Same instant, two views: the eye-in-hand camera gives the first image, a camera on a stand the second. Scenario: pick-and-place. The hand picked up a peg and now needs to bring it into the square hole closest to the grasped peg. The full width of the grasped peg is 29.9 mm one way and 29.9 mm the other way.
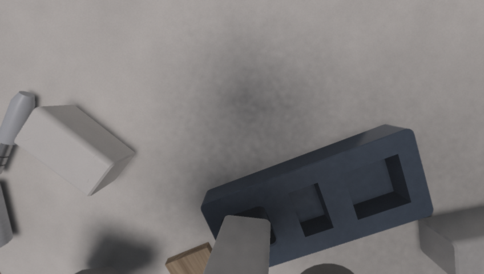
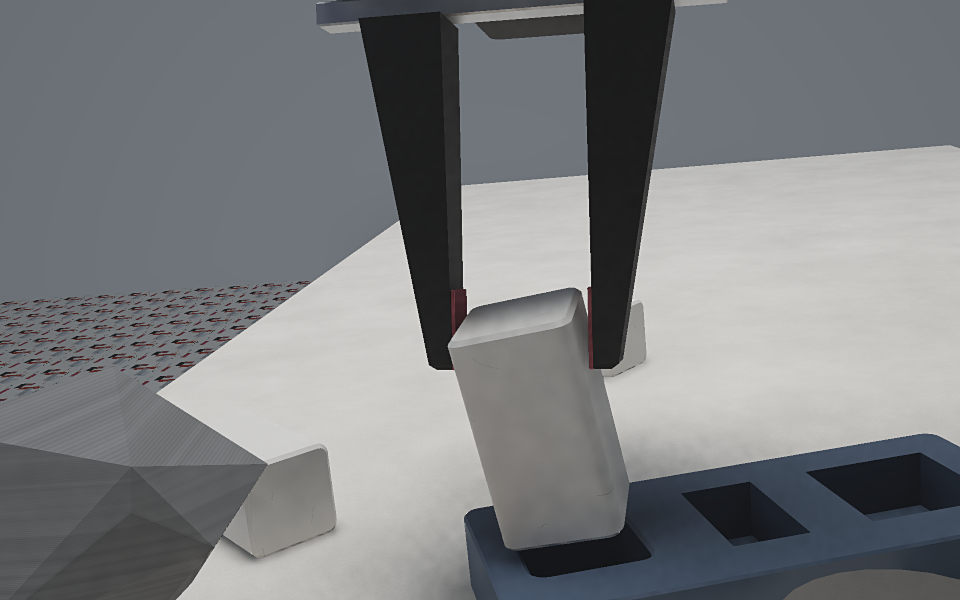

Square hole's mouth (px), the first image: (249, 231)
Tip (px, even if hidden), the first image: (247, 235)
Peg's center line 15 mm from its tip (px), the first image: (243, 253)
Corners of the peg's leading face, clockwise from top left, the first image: (226, 215), (268, 219), (267, 255), (227, 249)
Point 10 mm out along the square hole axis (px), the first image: (249, 242)
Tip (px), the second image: (569, 516)
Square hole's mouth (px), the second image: (578, 540)
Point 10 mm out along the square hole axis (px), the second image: (575, 503)
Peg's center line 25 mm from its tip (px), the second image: (545, 426)
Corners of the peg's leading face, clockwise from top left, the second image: (525, 499), (626, 483), (619, 536), (509, 552)
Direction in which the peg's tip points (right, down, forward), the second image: [0.26, 0.94, 0.24]
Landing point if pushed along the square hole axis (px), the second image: (571, 538)
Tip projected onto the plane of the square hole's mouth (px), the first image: (246, 229)

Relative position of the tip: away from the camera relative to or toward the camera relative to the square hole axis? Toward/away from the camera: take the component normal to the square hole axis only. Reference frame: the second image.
Away

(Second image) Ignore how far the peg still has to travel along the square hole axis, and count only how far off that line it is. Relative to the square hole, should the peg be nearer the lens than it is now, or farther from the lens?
Nearer

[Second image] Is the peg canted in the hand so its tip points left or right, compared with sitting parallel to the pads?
Right

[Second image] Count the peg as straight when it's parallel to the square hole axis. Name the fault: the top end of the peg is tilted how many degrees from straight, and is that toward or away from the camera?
2 degrees toward the camera

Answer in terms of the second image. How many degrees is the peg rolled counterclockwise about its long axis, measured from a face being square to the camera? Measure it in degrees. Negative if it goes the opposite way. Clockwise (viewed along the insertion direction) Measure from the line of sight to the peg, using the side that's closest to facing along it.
-13

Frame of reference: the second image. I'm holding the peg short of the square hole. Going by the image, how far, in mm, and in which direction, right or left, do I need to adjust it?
1.5 mm, right

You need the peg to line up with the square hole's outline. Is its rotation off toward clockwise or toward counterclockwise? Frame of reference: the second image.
It's off toward clockwise.

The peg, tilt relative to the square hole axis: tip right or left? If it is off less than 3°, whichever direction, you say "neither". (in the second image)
Right
